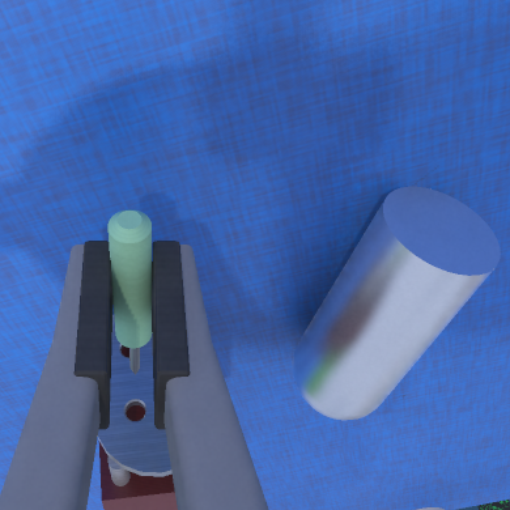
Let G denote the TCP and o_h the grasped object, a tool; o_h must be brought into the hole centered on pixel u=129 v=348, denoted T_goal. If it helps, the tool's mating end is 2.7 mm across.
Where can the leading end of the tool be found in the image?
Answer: [135, 373]
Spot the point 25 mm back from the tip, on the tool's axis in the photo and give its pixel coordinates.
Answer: [133, 322]
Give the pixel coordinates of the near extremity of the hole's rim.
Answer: [131, 356]
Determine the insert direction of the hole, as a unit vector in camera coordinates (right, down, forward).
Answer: [0.08, 0.75, 0.66]
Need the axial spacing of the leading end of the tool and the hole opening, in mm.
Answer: 10 mm
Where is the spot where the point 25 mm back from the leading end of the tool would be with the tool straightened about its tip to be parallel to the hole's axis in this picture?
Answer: [127, 320]
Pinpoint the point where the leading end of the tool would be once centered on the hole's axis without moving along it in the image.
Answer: [127, 329]
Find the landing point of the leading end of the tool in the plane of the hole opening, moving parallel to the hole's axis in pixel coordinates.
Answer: [137, 392]
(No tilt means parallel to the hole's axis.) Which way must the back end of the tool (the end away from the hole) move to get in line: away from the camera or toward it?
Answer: Away from the camera
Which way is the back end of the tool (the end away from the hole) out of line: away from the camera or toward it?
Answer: Toward it
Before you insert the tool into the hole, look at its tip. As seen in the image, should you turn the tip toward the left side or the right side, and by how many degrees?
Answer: The right side, 2.9 degrees
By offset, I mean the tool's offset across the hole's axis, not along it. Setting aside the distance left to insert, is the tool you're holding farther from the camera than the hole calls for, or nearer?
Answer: Nearer
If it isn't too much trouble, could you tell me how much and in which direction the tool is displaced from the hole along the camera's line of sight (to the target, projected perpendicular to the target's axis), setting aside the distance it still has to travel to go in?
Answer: 14 mm toward the camera
